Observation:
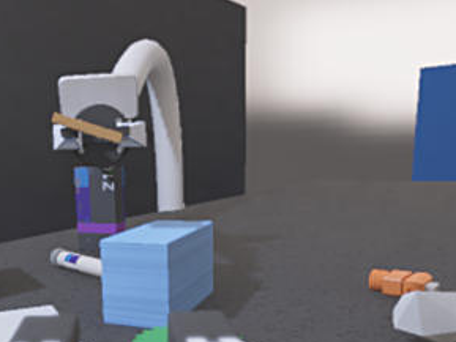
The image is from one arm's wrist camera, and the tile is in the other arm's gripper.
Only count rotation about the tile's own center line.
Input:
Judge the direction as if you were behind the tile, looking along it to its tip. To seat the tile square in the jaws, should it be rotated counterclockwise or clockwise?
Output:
clockwise
